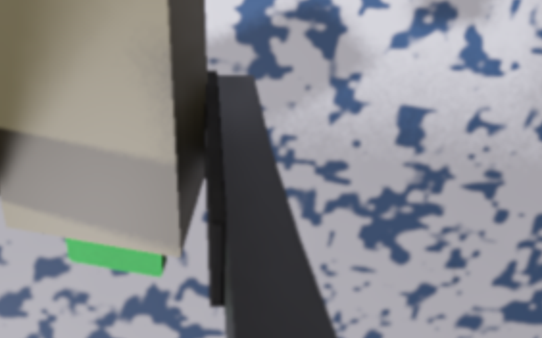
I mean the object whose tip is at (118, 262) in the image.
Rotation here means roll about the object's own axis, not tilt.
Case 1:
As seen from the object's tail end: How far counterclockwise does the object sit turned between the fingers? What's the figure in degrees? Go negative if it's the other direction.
-14
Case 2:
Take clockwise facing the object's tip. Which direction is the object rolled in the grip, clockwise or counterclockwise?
Counterclockwise
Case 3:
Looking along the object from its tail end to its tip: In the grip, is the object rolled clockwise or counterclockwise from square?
Clockwise
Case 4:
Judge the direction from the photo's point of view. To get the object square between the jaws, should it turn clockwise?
No
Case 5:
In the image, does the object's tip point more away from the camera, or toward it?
Away
